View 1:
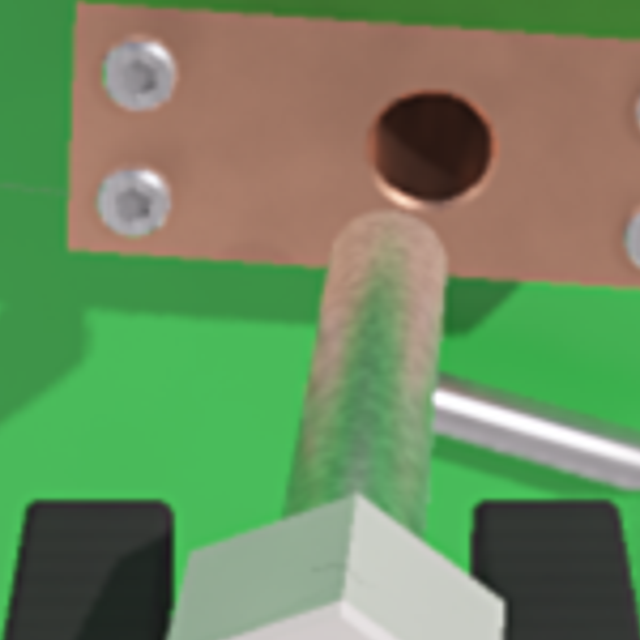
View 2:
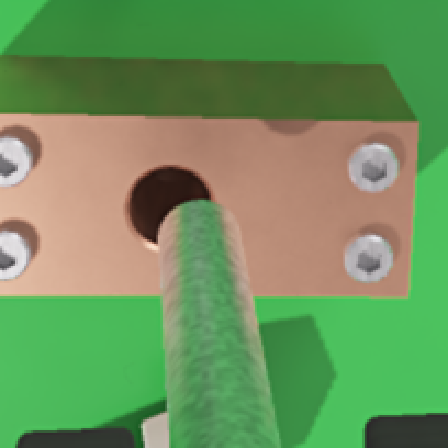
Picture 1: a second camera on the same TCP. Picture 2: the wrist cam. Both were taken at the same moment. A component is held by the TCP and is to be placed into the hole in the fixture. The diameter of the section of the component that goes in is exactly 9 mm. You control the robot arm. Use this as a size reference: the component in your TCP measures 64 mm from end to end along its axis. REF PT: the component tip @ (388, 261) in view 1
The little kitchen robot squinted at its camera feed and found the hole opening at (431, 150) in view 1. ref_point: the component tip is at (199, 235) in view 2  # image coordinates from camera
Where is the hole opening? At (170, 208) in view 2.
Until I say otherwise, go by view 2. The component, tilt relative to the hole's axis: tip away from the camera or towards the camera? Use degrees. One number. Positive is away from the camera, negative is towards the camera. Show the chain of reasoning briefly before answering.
If it were straight, the component would be seen about 22° from end-on
It's seen about 27° from end-on
Its back end leans 27 - 22 = 5° away from the camera, so its tip points towards the camera
Answer: -5
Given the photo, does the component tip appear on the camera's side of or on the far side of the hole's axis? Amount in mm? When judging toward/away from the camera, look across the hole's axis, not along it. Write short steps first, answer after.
View 2: tip at (199, 235), hole at (170, 208)
View 1: tip at (388, 261), hole at (431, 150)
Let g be the gap along the axis, d the offset away from view 2's camera, and s the offset to the right in view 2
s ≈ 3.4 mm
In view 2 it looks 2.7 mm out along the axis: 0.35 g + 0.93 d - 0.03 s = 2.7
In view 1 it looks 8.4 mm out along the axis: 0.46 g - 0.89 d - 0.08 s = 8.4
Solving: g = 14.3 mm, d = -2.4 mm
Answer: 2.4 mm to the camera's side
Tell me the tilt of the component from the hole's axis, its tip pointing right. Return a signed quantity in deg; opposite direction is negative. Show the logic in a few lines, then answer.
Tip at (199, 235)
30 mm back along its center line: (218, 396)
If it were straight, that would be at (199, 367)
The difference has a component of 20.2 px right
At about 11.5 px/mm, that's 20.2 / 11.5 = 1.8 mm
Its back end leans asin(1.8 / 30) = 3° that way, so its tip points left
Answer: -3
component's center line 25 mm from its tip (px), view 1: (367, 416)
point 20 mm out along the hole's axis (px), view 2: (166, 277)
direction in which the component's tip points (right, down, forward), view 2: [-0.15, -0.22, 0.96]
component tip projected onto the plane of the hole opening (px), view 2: (199, 190)
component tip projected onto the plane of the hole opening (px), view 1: (389, 174)
